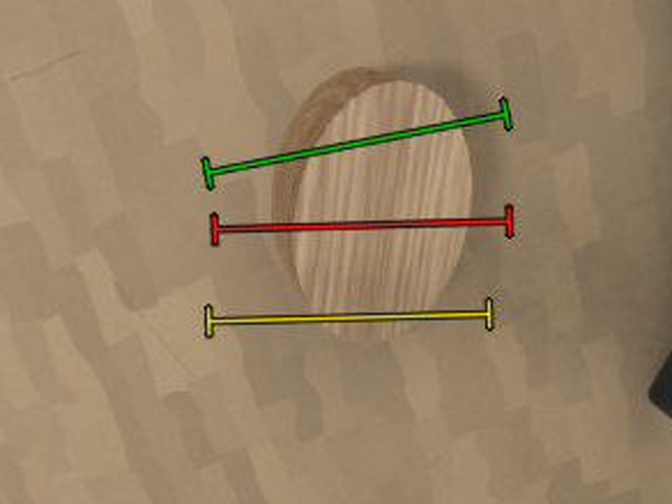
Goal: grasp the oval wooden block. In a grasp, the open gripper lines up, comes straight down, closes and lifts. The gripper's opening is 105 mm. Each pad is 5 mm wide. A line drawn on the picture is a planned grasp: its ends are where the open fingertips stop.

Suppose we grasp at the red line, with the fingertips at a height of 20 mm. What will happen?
It's held firmly, and lifts cleanly.
